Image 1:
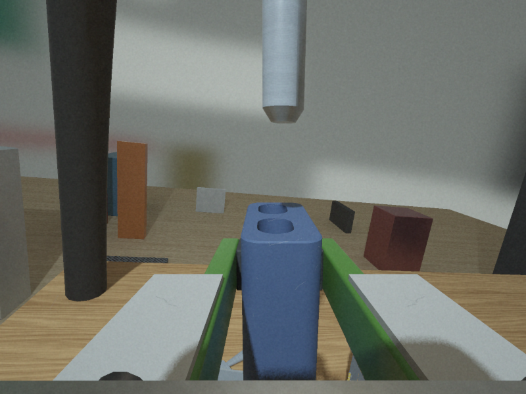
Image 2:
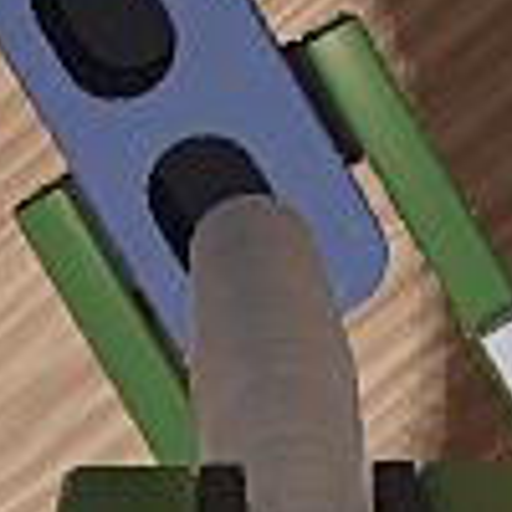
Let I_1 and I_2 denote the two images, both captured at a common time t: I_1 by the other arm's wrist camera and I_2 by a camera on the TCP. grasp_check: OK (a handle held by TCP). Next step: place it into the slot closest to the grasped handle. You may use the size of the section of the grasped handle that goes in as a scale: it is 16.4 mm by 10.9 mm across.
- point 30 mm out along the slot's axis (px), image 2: (225, 272)
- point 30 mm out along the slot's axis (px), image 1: (275, 134)
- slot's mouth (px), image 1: (275, 225)
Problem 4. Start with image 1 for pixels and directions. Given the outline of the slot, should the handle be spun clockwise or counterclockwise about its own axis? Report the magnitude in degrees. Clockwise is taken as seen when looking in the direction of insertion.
counterclockwise, 23.3 deg
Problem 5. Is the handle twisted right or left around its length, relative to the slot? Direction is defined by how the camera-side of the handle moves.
left
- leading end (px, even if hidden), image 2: (255, 279)
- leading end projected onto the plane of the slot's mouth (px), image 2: (244, 215)
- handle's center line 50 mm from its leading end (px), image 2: (281, 435)
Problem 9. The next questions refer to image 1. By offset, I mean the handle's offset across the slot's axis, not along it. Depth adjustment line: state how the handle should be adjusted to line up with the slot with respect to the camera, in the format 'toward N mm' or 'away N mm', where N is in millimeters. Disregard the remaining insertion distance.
away 1.1 mm
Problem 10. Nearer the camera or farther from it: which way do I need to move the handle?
Farther from it.
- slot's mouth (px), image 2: (219, 215)
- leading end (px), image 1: (283, 122)
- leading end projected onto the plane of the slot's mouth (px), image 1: (282, 226)
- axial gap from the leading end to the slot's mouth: 33.5 mm
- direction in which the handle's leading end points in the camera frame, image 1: [0.00, 0.98, 0.19]
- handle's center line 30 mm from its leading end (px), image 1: (285, 14)
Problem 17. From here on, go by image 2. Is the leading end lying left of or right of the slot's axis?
right
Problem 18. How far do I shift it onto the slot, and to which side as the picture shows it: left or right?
2.6 mm to the left
